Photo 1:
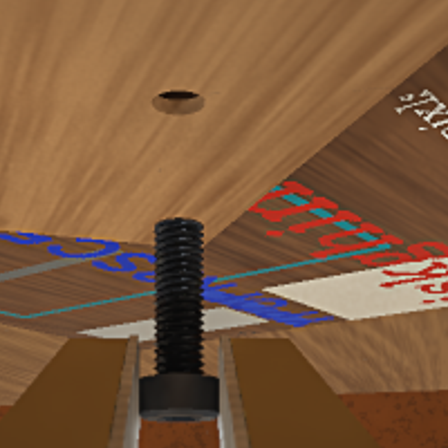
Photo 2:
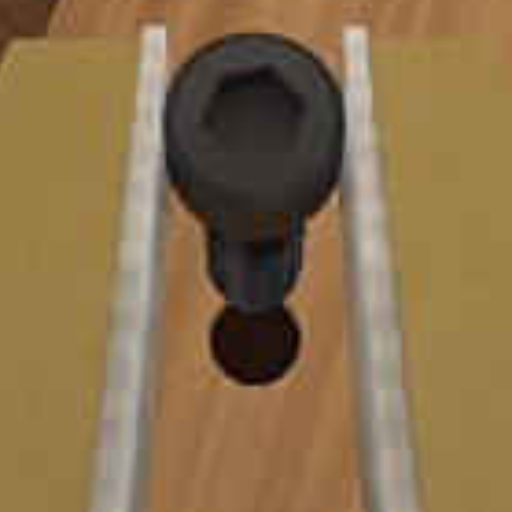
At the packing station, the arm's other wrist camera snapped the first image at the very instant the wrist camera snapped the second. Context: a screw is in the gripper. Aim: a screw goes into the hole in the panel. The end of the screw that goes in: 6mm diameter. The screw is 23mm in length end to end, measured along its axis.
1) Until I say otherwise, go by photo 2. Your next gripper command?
It's lined up and straight, so push it straight in.
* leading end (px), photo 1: (178, 225)
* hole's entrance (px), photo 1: (178, 103)
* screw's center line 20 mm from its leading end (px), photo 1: (179, 393)
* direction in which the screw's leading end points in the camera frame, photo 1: [0.00, -0.98, 0.19]
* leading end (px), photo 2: (254, 263)
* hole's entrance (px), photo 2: (255, 335)
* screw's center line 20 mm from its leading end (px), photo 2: (254, 136)
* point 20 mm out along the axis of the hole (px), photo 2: (255, 238)
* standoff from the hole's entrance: 1.54 cm
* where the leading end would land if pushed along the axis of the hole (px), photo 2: (254, 334)
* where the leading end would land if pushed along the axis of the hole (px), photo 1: (178, 103)
